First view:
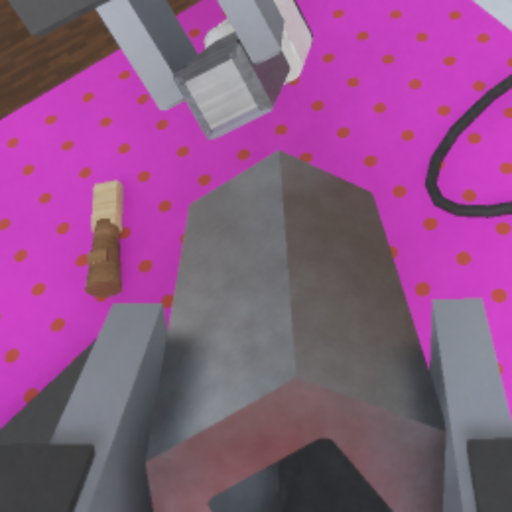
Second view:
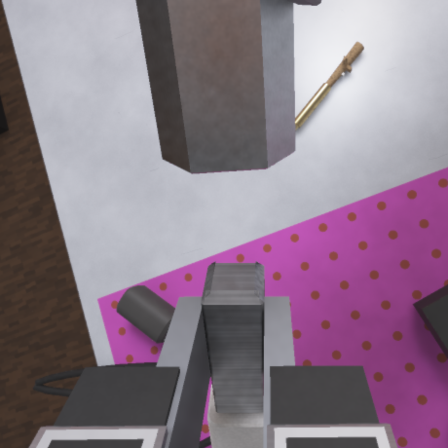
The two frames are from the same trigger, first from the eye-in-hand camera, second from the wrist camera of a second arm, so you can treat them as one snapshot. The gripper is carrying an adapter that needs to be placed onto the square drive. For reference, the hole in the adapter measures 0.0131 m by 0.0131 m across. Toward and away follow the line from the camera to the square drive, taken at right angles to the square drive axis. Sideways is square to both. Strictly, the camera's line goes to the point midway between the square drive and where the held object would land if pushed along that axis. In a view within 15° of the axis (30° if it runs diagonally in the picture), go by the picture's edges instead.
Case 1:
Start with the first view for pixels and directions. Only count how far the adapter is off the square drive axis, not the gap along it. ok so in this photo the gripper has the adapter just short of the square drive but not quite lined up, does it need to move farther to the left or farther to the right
farther to the left
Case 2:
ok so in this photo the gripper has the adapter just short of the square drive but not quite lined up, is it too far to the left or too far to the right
too far to the right
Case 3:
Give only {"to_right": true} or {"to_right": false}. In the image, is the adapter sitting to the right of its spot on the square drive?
{"to_right": true}
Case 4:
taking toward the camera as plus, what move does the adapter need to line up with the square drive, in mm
+12.7 mm
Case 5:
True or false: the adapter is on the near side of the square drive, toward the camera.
False
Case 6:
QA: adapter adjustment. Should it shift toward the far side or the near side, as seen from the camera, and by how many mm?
Near side, 12.7 mm
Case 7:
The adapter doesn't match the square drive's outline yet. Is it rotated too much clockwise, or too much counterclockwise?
It's rotated too much counterclockwise.
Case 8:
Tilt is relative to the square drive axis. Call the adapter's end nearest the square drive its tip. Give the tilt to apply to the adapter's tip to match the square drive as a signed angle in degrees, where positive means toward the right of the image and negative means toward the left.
+9°
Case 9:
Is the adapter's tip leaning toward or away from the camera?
It's leaning toward the camera.
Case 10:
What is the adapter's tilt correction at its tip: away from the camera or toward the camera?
The tip needs 4° away from the camera.
